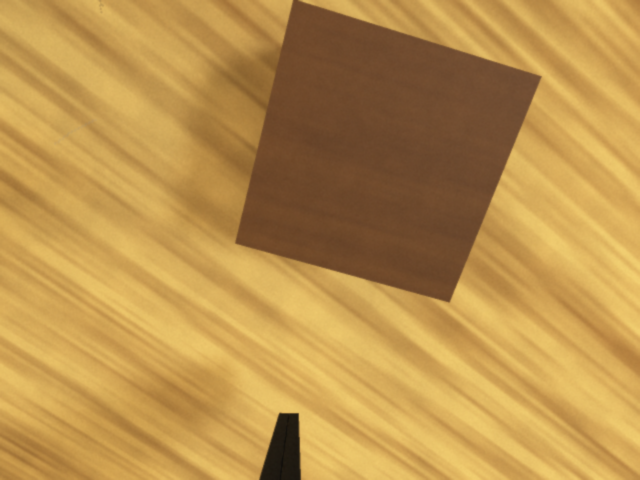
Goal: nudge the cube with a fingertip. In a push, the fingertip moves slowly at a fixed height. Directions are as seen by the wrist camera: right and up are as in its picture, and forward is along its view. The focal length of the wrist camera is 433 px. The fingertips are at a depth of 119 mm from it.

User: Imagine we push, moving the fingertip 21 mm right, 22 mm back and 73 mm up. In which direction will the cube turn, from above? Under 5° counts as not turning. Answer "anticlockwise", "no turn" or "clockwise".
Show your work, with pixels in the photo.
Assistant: The push goes from [290, 429] to [376, 146].
In the photo, it goes mostly up.
The center of mass is at [368, 153]. Projected to the push's height, it's at [374, 159].
The push's line passes through the center of mass.
Pushing up, through the center of mass, slides it with almost no turn.
Answer: no turn

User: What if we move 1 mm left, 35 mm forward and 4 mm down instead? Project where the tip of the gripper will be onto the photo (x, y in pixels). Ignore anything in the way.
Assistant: [293, 397]

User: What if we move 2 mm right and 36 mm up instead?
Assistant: [299, 297]

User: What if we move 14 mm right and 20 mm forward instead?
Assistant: [339, 402]
